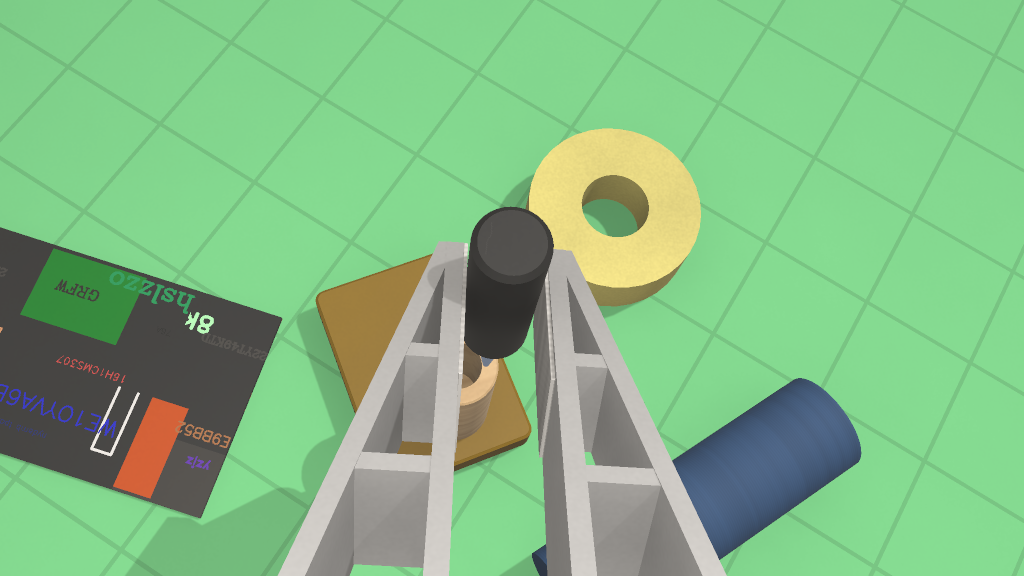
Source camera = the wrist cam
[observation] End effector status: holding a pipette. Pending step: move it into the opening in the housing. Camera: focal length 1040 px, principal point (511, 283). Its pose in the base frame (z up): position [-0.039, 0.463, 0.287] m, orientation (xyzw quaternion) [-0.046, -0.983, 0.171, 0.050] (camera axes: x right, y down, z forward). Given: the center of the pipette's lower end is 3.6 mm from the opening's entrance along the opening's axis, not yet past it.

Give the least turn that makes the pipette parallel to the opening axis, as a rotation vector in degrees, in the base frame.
[0, 0, 0]

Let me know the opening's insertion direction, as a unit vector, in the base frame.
[0.00, 0.00, -1.00]

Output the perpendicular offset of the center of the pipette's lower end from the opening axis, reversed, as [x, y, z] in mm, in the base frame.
[5.7, -1.0, 0.0]

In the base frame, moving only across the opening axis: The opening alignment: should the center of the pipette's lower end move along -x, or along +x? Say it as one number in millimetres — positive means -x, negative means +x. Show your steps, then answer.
Move right ≈ -5.8 mm, along [-0.97, 0.26, 0.00]
Move farther from the camera ≈ -0.5 mm, along [-0.26, -0.97, 0.00]
x: -5.8 × -0.97 + -0.5 × -0.26 = 5.8 mm
Answer: -5.8
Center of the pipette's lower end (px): (485, 363)
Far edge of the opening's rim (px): (462, 342)
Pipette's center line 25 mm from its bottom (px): (493, 327)
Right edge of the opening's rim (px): (481, 369)
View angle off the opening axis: 16 deg
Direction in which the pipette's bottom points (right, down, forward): [-0.08, 0.34, 0.94]
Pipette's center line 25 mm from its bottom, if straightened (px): (493, 327)
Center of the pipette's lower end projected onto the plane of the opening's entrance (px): (484, 367)
